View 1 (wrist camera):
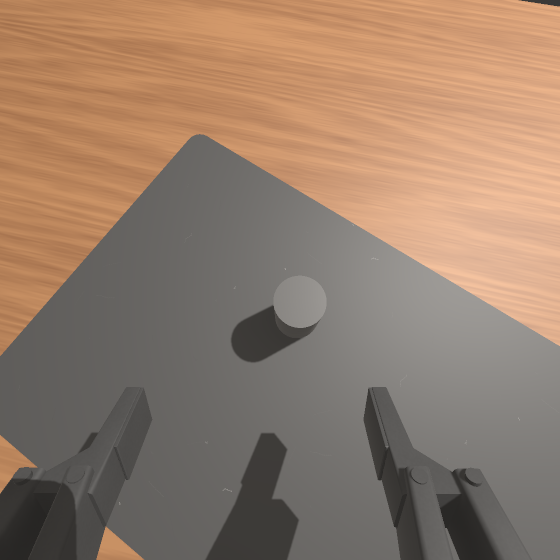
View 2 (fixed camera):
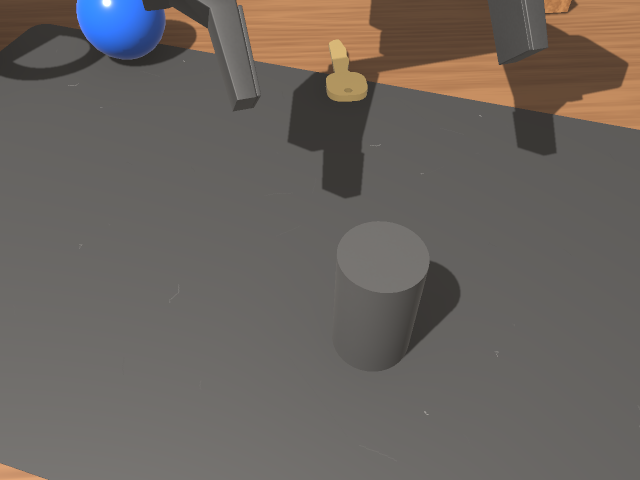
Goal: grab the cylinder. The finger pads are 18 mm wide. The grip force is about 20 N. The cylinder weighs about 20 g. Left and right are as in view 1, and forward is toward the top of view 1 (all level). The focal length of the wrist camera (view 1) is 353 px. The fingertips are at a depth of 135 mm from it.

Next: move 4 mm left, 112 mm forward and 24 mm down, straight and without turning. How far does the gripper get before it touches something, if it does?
All the way

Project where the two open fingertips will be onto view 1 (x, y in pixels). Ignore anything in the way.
(178, 178) and (334, 178)
